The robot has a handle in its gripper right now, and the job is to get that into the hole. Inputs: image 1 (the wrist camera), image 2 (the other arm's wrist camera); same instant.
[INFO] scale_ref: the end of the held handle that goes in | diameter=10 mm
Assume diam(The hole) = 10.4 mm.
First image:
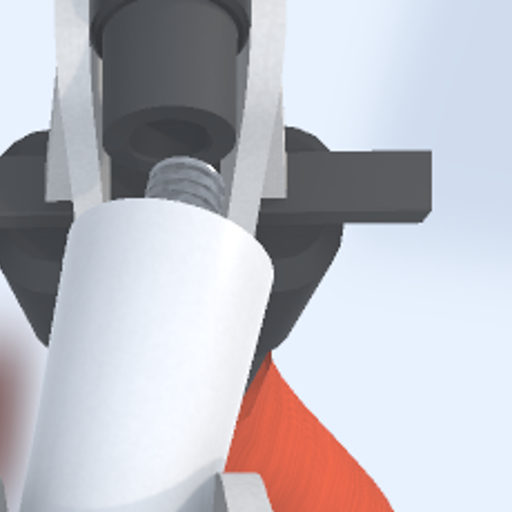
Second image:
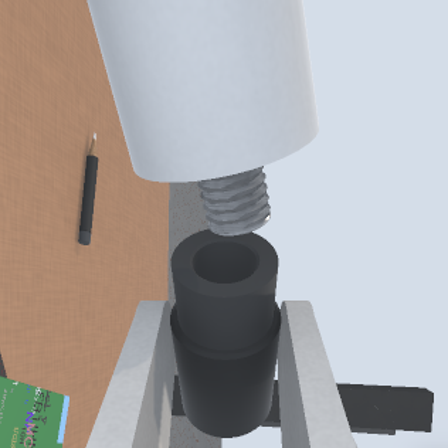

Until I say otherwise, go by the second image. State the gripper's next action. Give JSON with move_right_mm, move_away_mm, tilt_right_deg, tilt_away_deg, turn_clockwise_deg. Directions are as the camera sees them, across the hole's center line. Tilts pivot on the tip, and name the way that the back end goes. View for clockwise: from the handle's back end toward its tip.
{"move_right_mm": -2.4, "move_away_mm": -2.0, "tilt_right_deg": 11, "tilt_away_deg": -11, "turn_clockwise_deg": 0}
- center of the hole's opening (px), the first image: (168, 142)
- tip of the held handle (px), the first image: (187, 181)
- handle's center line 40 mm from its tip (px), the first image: (121, 486)
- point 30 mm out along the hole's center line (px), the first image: (167, 380)
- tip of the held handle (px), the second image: (240, 221)
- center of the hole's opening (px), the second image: (224, 259)
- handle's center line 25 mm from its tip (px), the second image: (200, 24)
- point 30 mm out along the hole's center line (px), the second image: (221, 43)
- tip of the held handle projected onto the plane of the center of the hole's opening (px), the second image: (239, 251)
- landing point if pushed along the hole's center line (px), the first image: (188, 134)
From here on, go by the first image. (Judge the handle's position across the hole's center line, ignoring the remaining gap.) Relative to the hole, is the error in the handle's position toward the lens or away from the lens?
Toward the lens
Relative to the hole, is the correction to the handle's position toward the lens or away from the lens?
Away from the lens
